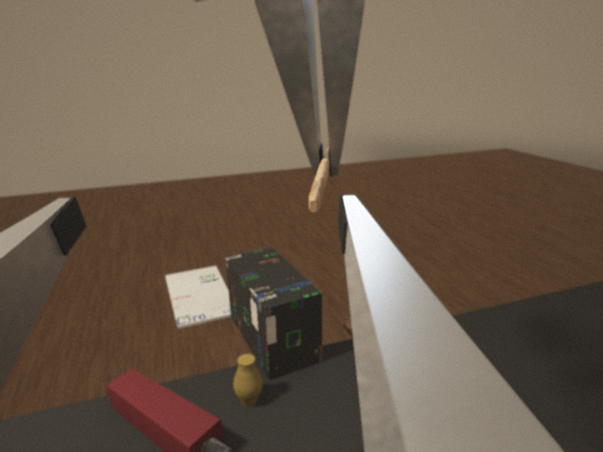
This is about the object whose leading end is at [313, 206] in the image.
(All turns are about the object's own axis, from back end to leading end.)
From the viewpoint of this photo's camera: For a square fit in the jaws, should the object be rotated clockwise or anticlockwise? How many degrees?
Anticlockwise, 4 degrees

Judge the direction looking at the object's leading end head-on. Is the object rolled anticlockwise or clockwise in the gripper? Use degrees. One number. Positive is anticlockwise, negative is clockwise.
-4
